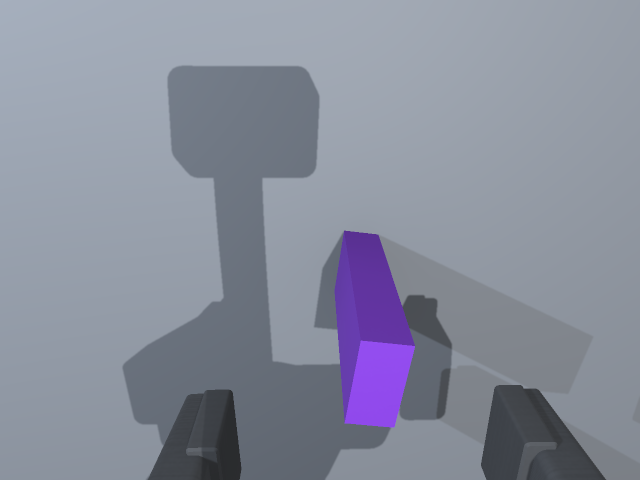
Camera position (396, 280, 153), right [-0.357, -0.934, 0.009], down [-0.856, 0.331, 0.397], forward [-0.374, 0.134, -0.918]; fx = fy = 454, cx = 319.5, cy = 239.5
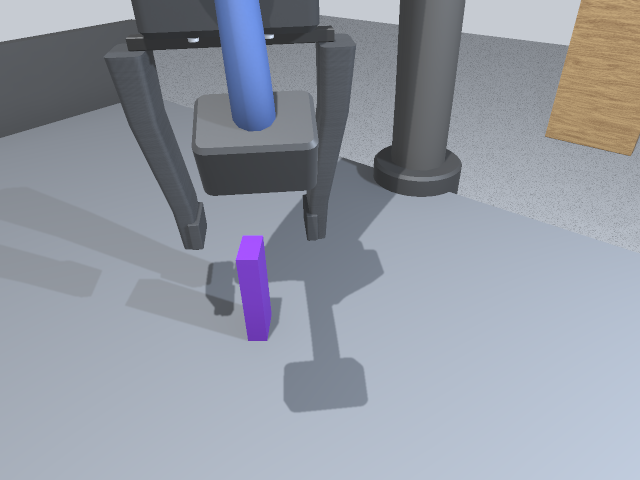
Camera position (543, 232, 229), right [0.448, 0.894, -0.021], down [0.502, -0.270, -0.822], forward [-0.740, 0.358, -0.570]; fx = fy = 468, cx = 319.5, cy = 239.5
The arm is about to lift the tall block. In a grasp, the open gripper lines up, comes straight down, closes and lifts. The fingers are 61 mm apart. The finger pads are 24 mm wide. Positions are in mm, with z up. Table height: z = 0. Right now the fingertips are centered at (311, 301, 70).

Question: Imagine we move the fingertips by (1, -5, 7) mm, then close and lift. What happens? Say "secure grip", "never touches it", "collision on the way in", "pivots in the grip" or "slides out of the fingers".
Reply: never touches it

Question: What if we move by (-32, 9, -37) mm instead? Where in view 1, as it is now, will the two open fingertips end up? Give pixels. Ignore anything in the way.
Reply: (268, 418) and (443, 415)
